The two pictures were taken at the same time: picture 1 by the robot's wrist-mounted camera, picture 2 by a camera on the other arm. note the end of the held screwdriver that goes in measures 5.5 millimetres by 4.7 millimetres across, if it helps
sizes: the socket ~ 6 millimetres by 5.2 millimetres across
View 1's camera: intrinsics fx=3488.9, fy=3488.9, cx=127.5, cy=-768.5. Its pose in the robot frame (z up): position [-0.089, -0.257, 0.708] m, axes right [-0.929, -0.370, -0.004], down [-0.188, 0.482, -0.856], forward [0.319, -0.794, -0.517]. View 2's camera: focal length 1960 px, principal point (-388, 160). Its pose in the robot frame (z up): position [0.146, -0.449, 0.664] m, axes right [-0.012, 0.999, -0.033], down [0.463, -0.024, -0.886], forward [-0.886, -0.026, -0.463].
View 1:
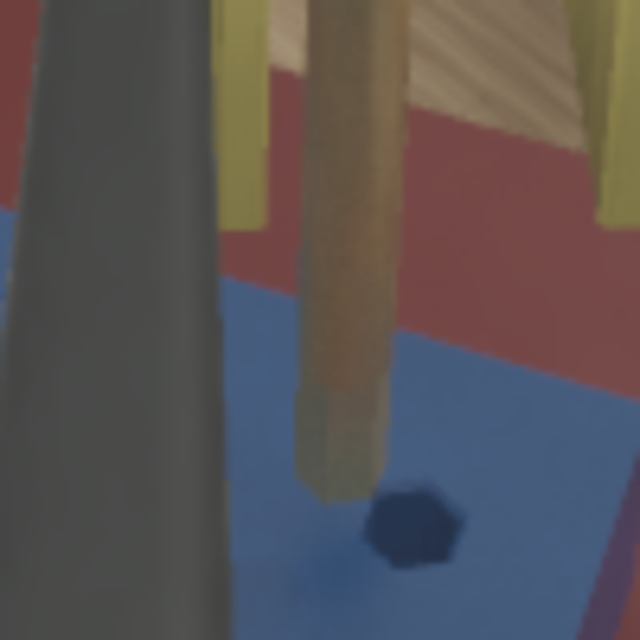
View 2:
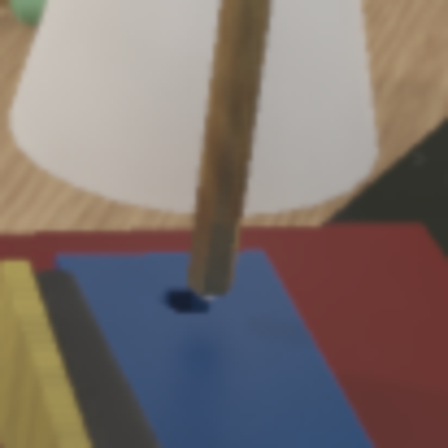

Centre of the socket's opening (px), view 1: (410, 524)
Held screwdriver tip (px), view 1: (340, 471)
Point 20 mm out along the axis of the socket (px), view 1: (424, 282)
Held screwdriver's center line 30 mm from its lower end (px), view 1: (355, 91)
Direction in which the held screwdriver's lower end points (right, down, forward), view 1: [0.00, 0.85, 0.52]
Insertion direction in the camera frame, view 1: [0.00, 0.86, 0.52]
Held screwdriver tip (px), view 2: (209, 287)
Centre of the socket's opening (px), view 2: (186, 299)
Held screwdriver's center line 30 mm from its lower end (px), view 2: (239, 51)
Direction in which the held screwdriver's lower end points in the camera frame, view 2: [0.03, 0.89, 0.46]
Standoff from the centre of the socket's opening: 4.1 mm
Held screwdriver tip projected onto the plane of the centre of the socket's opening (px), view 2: (205, 317)
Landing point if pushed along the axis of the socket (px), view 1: (338, 519)
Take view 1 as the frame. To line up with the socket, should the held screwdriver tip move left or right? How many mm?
Right, 4.2 mm
